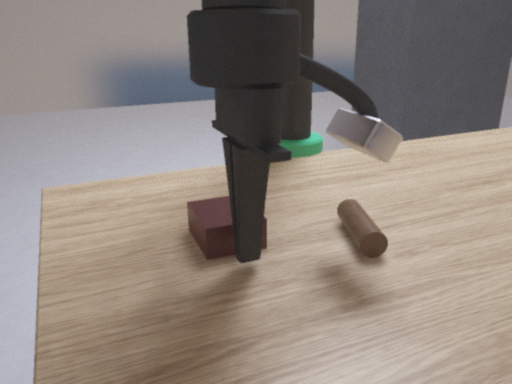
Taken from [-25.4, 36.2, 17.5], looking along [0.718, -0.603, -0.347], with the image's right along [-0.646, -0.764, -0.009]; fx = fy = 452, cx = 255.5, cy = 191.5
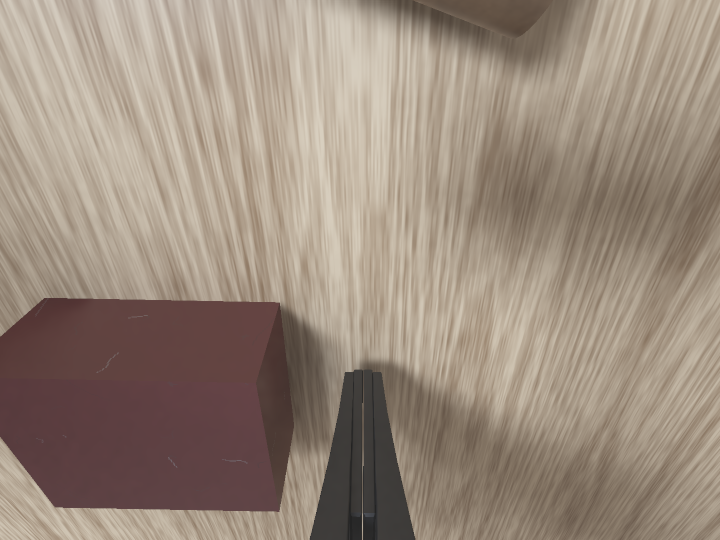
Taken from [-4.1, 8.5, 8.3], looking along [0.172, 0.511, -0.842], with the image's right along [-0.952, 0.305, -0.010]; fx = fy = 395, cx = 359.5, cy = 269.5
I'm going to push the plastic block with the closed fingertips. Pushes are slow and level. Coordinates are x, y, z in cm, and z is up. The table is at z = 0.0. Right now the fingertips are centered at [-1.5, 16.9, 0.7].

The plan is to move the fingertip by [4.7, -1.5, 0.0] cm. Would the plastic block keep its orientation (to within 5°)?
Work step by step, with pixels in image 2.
The push goes from [363, 389] to [189, 388].
In image 2, it goes mostly left.
The center of mass is at [164, 407]. Projected to the push's height, it's at [175, 387].
The push's line passes through the center of mass.
Pushing left, through the center of mass, slides it with almost no turn.
Answer: Yes.

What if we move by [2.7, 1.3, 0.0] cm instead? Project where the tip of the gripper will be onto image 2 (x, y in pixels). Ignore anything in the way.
[293, 433]

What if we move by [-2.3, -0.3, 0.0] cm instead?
[441, 364]
